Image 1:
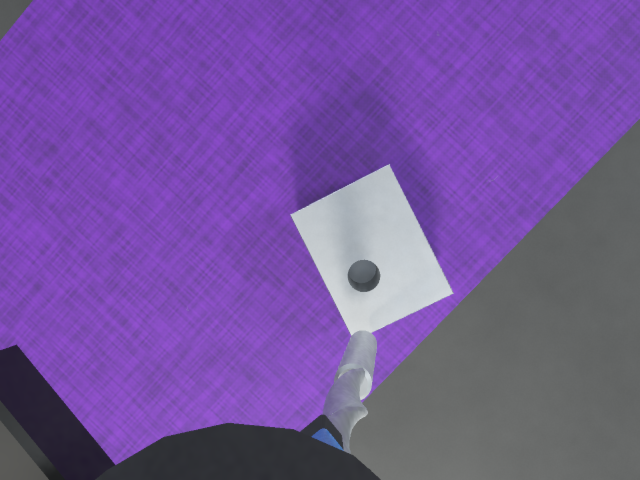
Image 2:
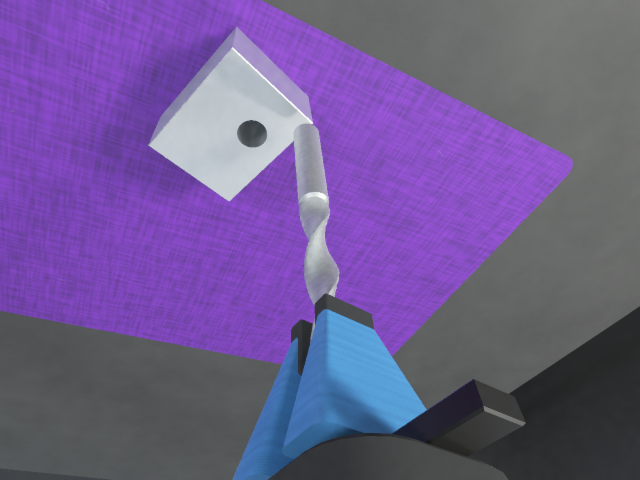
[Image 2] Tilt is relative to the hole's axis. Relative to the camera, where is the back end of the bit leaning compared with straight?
Away from the camera

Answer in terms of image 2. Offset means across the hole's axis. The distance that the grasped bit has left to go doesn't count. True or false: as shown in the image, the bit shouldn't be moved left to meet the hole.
False

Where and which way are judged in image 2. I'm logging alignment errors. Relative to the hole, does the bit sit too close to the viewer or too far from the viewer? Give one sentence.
It sits too close to the viewer.
